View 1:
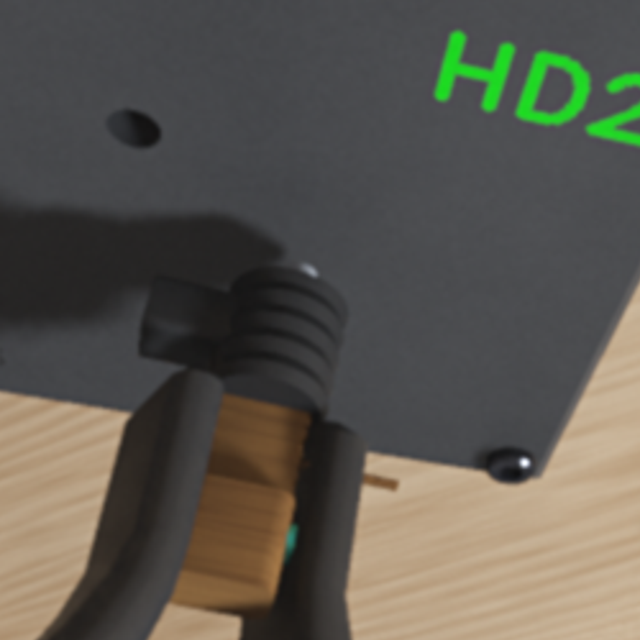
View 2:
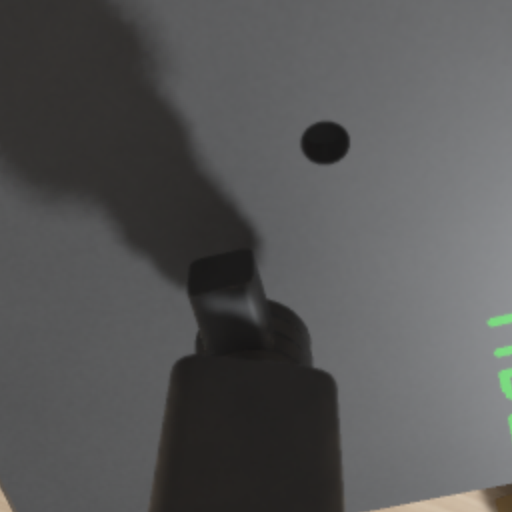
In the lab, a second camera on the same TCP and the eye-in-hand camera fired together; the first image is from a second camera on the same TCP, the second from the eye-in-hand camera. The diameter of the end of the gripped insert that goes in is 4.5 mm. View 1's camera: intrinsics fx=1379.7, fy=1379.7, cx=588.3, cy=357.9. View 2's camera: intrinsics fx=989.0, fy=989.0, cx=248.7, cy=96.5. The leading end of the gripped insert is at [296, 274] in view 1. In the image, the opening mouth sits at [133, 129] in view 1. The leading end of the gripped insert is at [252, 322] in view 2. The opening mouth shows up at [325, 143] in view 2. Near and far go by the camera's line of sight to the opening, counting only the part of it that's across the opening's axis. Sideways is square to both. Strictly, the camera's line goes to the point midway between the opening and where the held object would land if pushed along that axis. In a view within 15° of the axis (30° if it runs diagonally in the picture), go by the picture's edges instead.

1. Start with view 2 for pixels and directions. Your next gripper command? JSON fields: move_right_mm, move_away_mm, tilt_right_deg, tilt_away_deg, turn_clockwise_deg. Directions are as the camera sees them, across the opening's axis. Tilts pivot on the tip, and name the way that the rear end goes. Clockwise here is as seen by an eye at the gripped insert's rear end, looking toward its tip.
{"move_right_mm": 9.1, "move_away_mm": -20.2, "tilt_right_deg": -1, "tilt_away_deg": 3, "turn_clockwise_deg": 0}
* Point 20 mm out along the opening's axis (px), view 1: [86, 286]
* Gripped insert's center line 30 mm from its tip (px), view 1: [237, 513]
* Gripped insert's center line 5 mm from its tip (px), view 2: [253, 349]
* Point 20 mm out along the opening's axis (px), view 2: [340, 248]
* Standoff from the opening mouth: 4 mm
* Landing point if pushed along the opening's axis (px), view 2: [252, 302]
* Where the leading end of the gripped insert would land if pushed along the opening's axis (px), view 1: [301, 249]
